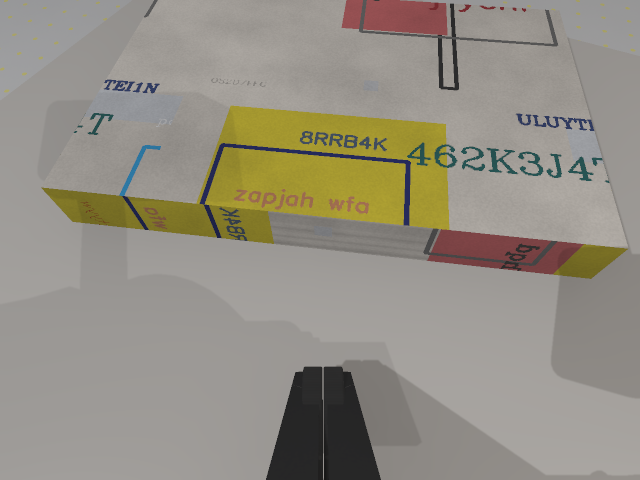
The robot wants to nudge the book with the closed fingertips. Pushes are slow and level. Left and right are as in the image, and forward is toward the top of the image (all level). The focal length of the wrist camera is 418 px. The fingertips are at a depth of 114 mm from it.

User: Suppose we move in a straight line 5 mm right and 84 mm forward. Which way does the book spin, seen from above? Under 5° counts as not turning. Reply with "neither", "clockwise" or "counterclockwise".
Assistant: neither
